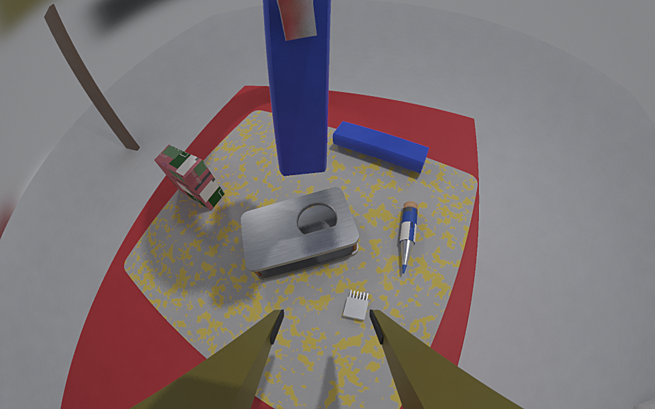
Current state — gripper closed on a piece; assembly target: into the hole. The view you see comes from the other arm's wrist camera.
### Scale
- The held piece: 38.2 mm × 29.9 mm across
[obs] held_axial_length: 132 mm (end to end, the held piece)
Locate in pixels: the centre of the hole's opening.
(316, 219)

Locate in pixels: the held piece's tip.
(302, 165)

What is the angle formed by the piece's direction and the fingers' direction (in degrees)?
12°

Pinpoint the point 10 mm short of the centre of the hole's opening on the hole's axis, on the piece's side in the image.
(315, 214)

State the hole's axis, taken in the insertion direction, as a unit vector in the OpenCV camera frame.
[0.10, 0.54, 0.83]

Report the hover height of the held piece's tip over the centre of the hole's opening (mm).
84.5 mm

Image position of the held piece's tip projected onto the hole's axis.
(303, 166)

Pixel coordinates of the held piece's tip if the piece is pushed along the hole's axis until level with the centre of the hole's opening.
(316, 218)

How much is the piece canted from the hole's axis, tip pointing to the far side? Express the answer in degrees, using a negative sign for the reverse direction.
-8

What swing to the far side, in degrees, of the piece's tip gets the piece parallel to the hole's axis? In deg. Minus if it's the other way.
8

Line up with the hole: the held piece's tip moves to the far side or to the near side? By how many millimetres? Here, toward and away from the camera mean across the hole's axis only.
near side, 1.1 mm

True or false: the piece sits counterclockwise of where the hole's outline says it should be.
False.

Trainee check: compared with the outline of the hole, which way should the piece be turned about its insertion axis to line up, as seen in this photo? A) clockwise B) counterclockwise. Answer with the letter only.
B

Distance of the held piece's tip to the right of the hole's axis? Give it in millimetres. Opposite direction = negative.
0.0

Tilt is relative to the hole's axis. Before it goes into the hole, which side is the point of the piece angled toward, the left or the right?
It's angled toward the left.

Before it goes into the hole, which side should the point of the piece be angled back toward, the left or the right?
It should be angled back toward the right.
